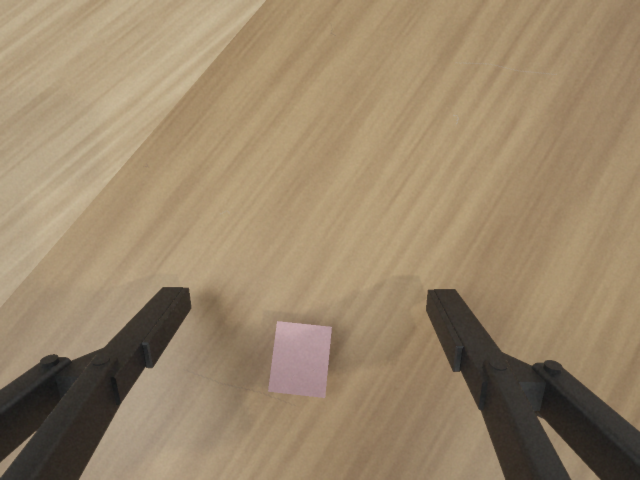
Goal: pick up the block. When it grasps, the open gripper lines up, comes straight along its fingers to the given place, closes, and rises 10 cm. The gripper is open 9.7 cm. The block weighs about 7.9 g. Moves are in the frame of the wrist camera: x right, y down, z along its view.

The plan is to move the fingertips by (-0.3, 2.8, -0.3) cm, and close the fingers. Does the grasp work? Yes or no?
Yes
